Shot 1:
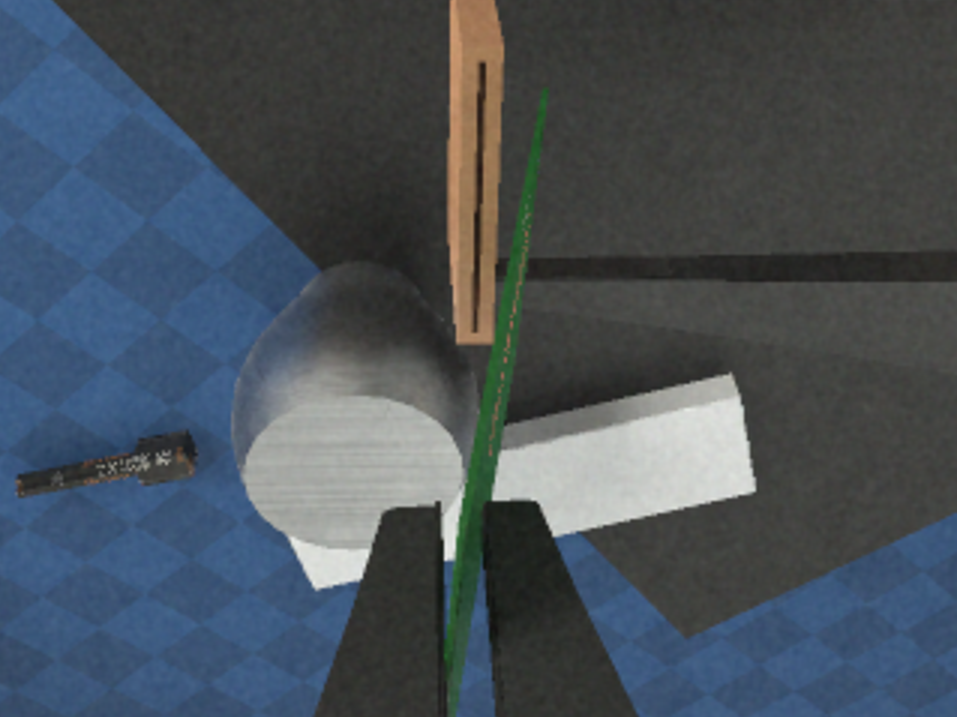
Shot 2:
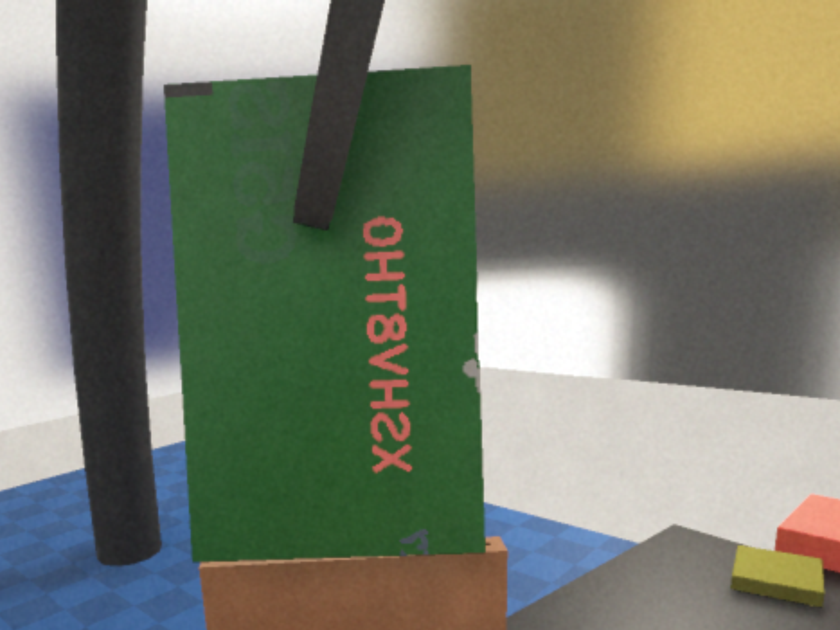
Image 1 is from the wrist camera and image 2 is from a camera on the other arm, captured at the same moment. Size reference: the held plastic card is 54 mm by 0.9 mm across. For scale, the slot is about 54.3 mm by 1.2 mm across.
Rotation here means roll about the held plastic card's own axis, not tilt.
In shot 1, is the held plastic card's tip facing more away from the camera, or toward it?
Away
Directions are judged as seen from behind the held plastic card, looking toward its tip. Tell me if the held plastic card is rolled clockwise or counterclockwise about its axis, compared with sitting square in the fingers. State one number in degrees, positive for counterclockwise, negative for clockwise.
-6
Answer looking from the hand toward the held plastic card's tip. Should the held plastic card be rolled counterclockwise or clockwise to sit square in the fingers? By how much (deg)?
Counterclockwise, 6°
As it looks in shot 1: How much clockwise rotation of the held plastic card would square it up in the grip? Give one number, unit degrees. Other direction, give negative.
-6
